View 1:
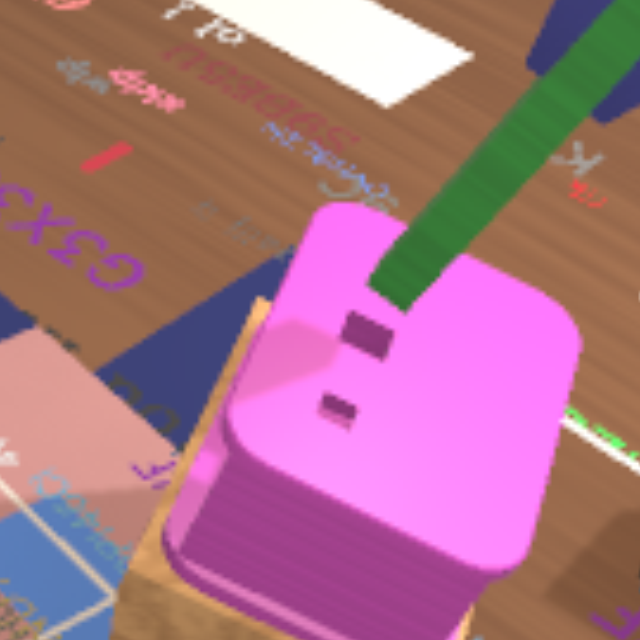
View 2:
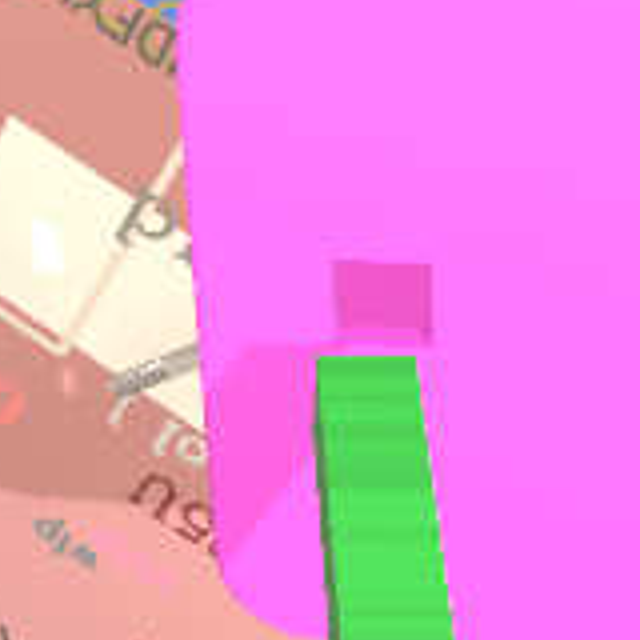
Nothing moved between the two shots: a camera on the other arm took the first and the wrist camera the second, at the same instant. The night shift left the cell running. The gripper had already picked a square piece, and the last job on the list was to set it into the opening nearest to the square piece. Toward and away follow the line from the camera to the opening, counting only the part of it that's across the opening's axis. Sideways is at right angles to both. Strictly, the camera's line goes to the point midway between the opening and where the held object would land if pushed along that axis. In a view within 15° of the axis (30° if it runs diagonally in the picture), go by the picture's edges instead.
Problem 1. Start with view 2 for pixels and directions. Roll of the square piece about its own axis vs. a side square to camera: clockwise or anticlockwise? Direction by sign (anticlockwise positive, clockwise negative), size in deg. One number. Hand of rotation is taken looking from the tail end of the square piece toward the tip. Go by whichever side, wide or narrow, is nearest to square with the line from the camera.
-8

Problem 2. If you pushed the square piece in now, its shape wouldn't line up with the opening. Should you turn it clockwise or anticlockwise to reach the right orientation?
Turn it anticlockwise.

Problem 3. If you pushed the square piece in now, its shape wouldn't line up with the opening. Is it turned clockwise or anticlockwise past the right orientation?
It's turned clockwise past it.

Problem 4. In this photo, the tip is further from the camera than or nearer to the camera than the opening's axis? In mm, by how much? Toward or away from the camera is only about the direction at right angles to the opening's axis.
Further, 0.9 mm

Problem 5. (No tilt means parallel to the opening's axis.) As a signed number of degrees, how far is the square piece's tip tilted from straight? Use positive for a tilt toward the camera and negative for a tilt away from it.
+4°

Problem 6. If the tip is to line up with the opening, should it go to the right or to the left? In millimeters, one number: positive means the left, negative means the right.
-0.2

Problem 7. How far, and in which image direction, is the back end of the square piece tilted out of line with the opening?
10° to the right

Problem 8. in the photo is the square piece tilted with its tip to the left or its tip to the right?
left

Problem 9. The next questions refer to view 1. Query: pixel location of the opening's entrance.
[367, 335]

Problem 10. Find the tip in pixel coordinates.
[392, 285]

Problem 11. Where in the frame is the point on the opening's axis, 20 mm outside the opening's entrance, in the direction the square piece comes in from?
[419, 240]

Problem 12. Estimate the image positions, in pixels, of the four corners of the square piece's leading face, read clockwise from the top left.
[381, 256], [420, 285], [404, 314], [364, 284]

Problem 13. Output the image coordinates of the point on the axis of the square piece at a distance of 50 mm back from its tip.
[586, 68]

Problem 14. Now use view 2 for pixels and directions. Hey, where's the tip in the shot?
[363, 395]

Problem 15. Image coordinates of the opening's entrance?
[382, 304]

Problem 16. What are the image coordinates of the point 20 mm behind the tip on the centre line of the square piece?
[383, 586]

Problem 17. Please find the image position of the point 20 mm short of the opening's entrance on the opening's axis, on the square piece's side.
[356, 456]

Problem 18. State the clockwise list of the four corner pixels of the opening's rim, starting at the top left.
[330, 260], [432, 262], [433, 348], [334, 345]

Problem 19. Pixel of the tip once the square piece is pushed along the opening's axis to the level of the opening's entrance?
[377, 313]

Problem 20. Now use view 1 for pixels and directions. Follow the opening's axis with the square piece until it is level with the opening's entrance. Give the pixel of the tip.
[363, 337]

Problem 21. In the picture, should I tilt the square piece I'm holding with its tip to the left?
No

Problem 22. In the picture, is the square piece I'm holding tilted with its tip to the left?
Yes
